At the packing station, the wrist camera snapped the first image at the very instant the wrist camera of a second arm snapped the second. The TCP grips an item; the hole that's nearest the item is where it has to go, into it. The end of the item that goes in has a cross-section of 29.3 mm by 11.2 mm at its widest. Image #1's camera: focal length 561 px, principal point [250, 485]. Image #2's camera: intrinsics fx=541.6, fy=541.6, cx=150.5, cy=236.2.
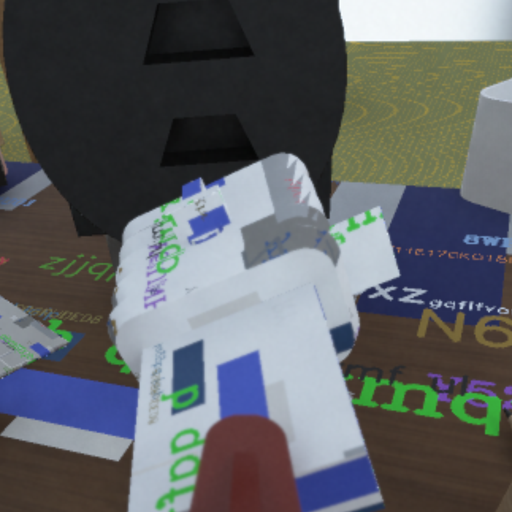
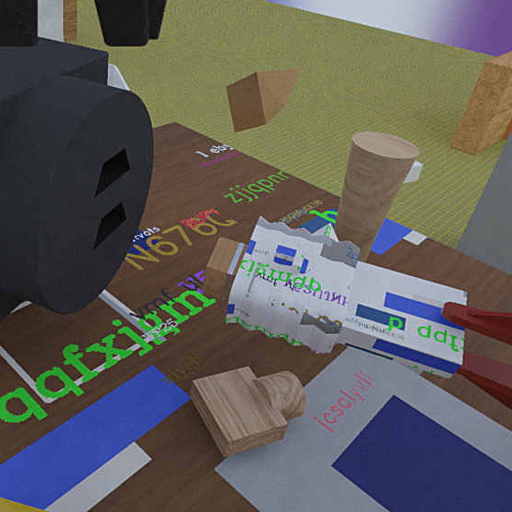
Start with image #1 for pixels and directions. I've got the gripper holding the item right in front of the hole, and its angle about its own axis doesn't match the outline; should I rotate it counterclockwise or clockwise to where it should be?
Rotate it 18° clockwise.

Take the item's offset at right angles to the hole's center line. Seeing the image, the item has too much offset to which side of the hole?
The right

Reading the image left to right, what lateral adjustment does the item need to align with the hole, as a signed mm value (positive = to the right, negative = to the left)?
-5.9 mm

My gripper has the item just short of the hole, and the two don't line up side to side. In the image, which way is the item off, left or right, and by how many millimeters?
Right, 5.9 mm

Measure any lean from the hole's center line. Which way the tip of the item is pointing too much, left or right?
It points too much to the left.

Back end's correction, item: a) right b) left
b

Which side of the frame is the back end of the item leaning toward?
Right

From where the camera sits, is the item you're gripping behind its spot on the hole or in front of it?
Behind

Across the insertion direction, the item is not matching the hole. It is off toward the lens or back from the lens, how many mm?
Back from the lens, 4.2 mm.

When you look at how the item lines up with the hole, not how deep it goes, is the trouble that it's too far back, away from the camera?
Yes
